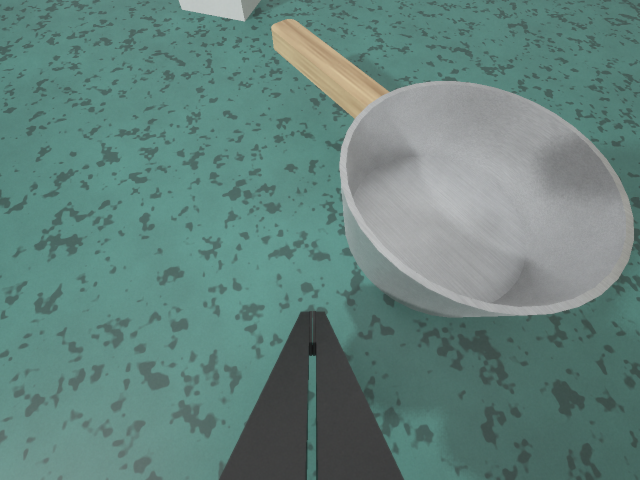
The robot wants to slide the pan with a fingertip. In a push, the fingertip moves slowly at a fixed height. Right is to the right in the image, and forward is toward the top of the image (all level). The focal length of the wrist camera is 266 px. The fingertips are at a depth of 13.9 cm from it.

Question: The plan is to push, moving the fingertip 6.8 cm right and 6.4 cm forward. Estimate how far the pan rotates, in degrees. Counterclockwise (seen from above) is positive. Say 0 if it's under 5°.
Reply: 0

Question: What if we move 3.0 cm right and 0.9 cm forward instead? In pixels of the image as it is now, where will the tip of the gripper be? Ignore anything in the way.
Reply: (368, 300)

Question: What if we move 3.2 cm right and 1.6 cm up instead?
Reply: (380, 311)

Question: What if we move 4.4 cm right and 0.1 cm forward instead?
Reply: (395, 315)

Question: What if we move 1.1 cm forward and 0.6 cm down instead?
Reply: (312, 299)

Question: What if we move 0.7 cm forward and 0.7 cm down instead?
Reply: (312, 305)

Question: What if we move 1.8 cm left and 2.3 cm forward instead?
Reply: (281, 275)

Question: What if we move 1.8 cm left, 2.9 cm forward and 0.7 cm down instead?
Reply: (282, 267)
